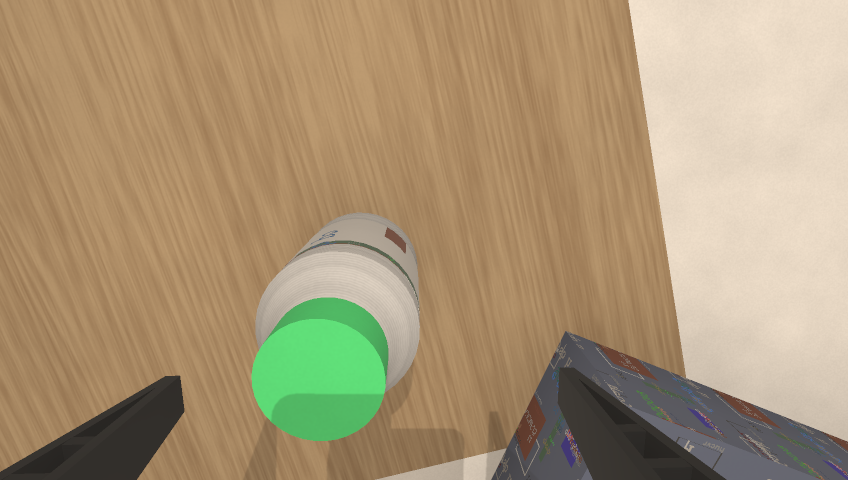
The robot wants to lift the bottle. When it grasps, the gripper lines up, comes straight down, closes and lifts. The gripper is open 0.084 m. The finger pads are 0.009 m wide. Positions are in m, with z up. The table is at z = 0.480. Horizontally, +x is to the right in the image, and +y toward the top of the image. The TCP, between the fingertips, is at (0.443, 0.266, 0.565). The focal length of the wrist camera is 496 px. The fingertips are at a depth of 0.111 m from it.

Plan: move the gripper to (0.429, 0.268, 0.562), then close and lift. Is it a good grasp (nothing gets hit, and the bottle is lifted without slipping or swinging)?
Yes.

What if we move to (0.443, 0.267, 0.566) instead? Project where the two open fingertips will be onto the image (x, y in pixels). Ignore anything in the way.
(179, 393) and (560, 384)

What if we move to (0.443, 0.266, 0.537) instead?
(228, 341) and (529, 335)
